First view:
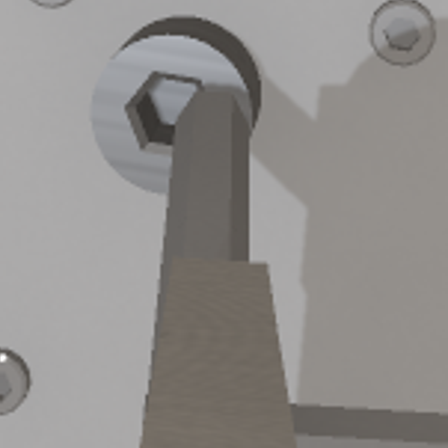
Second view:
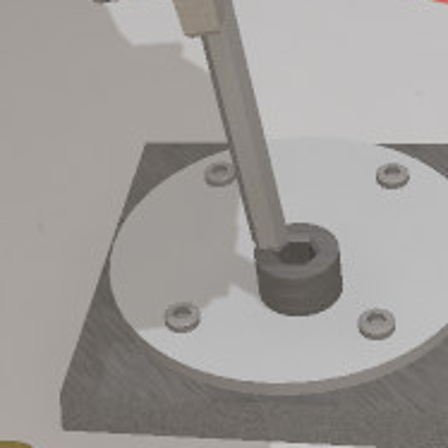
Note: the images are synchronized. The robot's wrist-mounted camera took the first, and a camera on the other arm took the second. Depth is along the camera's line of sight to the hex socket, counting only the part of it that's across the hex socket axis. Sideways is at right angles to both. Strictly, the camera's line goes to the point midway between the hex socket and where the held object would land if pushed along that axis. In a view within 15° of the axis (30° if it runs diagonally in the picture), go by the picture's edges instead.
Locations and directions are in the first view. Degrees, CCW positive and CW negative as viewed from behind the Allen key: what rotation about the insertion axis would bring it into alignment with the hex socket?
-4°

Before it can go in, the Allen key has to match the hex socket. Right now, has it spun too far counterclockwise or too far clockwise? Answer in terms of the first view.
counterclockwise

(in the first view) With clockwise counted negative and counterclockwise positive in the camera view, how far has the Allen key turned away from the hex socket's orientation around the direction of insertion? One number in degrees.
+4°

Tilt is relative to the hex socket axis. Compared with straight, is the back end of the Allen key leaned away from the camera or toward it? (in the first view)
Away from the camera

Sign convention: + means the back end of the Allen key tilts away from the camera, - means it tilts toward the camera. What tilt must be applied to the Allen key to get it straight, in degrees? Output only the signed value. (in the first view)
-3

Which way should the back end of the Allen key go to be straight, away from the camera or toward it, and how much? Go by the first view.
Toward the camera, 3 degrees.

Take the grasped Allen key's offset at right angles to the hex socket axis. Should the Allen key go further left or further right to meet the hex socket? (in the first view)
left

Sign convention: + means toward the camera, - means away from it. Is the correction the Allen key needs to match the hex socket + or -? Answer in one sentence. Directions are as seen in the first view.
The correction is -.

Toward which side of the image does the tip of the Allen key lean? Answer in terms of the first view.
Left

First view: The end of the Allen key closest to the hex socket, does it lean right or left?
It leans left.
